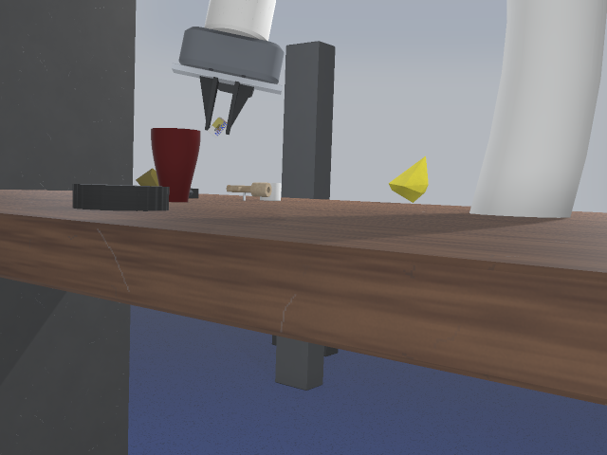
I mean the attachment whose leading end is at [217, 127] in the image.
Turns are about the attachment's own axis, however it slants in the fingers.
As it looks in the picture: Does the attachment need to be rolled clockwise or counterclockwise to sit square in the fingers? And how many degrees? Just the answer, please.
Counterclockwise, 29°
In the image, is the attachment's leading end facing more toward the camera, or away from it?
Toward
